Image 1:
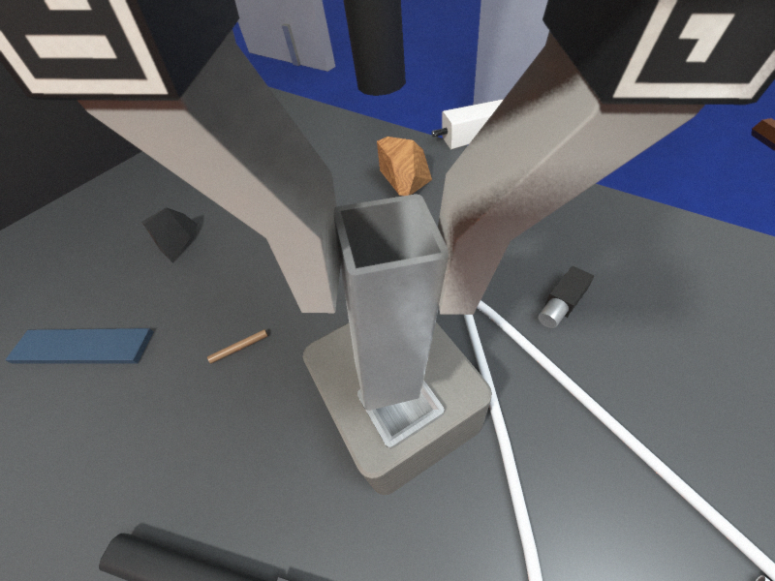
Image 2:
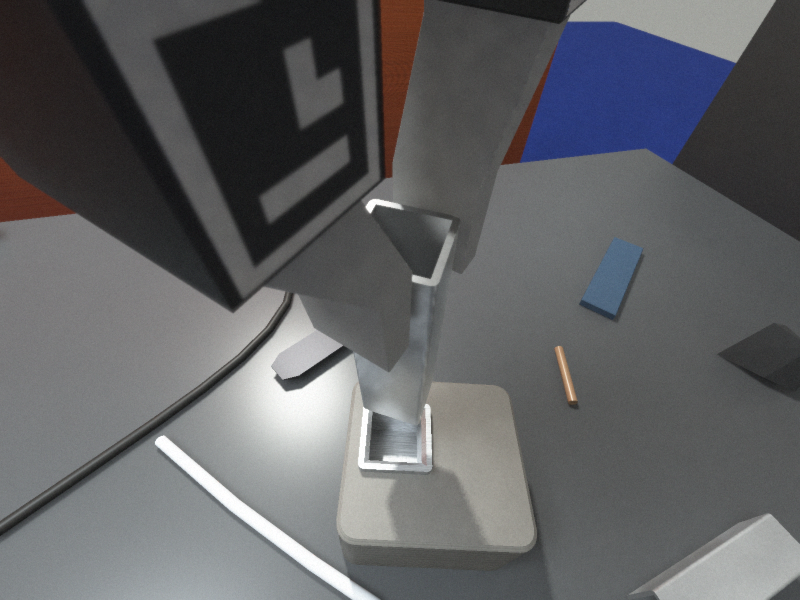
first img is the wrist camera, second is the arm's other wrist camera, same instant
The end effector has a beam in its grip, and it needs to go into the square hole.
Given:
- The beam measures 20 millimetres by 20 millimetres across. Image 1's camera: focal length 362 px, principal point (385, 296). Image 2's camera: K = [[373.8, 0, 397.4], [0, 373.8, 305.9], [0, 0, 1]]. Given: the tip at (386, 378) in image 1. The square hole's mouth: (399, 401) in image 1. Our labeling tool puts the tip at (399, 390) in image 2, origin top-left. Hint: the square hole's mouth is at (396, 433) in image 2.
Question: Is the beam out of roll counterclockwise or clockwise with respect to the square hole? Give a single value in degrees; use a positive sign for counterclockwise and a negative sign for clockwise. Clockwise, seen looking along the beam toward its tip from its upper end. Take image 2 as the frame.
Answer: -16.5

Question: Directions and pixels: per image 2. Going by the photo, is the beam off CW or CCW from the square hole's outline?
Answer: It's off 16.5° CW.

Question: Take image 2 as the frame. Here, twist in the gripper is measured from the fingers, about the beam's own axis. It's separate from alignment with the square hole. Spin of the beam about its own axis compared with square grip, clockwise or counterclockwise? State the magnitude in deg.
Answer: 14.7° counterclockwise

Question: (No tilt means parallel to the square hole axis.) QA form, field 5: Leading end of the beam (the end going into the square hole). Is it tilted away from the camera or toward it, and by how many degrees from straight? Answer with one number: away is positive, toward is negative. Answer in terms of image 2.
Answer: 6.0°

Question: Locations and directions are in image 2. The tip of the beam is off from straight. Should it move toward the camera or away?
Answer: toward

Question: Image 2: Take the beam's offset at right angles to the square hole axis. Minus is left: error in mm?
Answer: -1.1 mm

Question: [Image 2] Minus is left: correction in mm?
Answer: 1.1 mm

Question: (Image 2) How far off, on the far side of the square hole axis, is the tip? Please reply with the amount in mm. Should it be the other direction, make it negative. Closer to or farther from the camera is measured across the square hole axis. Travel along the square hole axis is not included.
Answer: 2.9

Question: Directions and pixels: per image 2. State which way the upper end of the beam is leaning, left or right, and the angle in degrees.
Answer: Left, 2.8 degrees

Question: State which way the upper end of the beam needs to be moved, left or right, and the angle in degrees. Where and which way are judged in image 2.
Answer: Right, 2.8 degrees
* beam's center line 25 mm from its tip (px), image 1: (387, 343)
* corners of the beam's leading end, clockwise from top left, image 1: (354, 359), (405, 348), (421, 397), (365, 411)
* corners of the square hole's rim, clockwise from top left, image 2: (372, 408), (421, 411), (422, 461), (368, 458)
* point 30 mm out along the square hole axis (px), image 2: (401, 396)
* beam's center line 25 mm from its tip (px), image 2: (399, 354)
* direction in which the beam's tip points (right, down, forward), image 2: [0.00, 0.60, 0.80]
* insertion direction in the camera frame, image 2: [-0.06, 0.67, 0.74]
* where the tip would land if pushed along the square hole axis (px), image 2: (394, 426)
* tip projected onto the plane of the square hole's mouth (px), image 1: (394, 406)

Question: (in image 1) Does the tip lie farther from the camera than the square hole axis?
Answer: no

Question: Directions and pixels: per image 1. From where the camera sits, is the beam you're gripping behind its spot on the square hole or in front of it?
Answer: In front

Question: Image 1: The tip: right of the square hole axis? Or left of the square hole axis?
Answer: left

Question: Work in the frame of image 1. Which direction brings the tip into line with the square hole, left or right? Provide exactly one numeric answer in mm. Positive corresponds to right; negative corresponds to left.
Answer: 2.6
